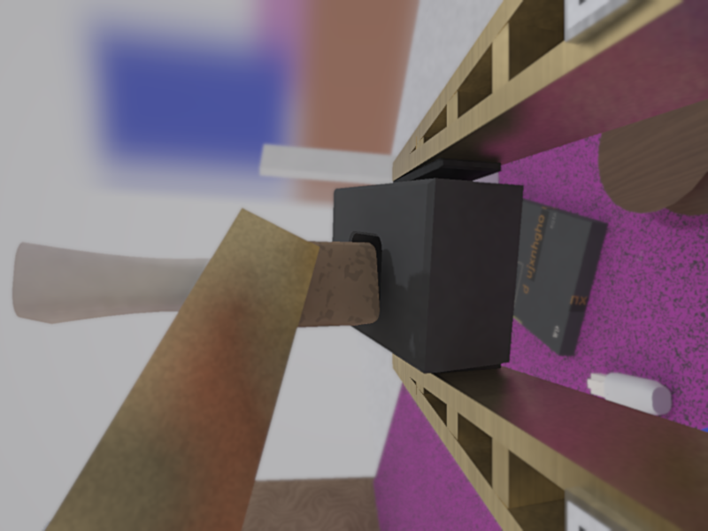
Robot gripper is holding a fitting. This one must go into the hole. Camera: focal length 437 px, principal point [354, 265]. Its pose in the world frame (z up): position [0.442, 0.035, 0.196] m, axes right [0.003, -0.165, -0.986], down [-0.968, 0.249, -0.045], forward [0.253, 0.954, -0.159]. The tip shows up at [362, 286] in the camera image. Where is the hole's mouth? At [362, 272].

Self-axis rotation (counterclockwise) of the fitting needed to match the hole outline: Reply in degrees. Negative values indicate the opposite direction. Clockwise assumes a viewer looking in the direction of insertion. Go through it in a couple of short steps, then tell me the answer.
Across its tip, its midline runs from [360, 250] to [364, 322]
Matched to the hole, that would run from [365, 250] to [360, 321]
So it's rolled about 17° counterclockwise
Final answer: -17
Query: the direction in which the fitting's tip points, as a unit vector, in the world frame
[0.08, 0.20, -0.98]
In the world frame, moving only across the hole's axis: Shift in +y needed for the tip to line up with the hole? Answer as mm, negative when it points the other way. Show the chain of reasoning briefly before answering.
Move down in the image ≈ -3.0 mm, along [-0.97, 0.21, -0.07]
Move away from the camera ≈ 6.1 mm, along [0.19, 0.95, 0.24]
y: -3.0 × 0.21 + 6.1 × 0.95 = 5.2 mm
Final answer: 5.2
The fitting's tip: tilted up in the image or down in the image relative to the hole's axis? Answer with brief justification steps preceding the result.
Tip at [362, 286]
50 mm back along its center line: [80, 287]
If it were straight, that would be at [78, 296]
The difference has a component of 9.5 px up in the image
At about 6.19 px/mm, that's 9.5 / 6.19 = 1.5 mm
Its tail end leans asin(1.5 / 50) = 2° that way, so its tip points down in the image
Final answer: down
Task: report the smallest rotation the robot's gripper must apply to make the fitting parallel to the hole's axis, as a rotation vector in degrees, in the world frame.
[1, -2, 0]
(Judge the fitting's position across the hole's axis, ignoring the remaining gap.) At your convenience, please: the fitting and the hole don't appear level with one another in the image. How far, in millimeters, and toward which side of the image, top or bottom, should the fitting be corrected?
Toward the top, 3.0 mm
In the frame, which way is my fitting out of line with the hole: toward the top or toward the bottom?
bottom
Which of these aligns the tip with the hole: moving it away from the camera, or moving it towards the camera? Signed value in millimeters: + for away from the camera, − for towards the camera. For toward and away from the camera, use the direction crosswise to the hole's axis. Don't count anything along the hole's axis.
6.1
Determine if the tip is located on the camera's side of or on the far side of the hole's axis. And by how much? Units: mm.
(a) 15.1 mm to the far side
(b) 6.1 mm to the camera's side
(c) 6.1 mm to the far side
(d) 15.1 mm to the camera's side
b
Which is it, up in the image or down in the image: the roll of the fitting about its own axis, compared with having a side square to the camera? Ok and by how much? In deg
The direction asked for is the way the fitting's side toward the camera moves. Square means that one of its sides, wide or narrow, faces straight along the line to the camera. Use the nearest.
8 degrees up
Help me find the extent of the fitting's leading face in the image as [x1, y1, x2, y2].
[348, 242, 380, 324]
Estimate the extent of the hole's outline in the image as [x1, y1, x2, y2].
[347, 232, 381, 317]
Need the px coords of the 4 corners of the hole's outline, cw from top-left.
[349, 232], [381, 237], [378, 317], [347, 301]
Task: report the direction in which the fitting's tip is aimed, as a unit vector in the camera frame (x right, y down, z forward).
[0.93, 0.01, 0.37]
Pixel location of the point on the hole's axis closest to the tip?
[350, 272]
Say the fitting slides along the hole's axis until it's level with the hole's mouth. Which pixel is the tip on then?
[375, 285]
